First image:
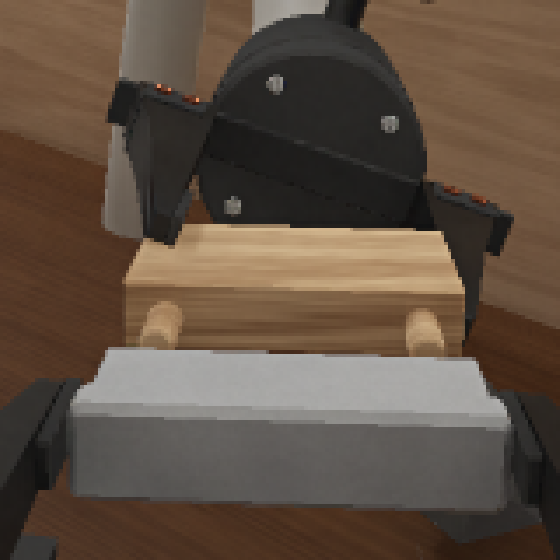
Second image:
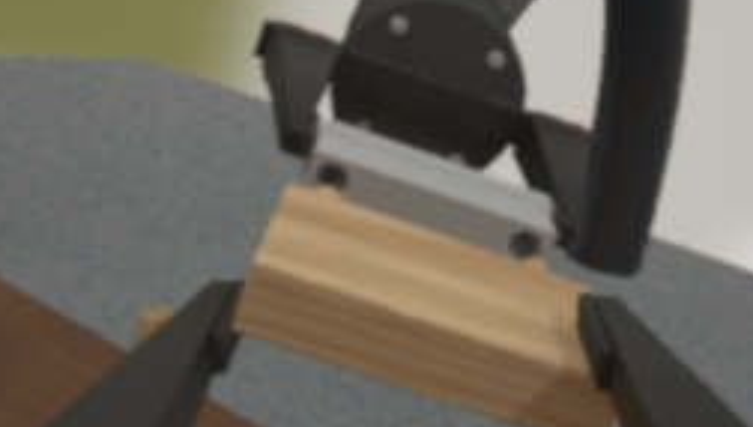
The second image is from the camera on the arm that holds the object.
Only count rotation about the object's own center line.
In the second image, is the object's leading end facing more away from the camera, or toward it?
away
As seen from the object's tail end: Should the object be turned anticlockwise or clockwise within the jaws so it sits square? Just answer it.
anticlockwise
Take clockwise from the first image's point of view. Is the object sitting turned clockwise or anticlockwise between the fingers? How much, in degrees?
18° anticlockwise
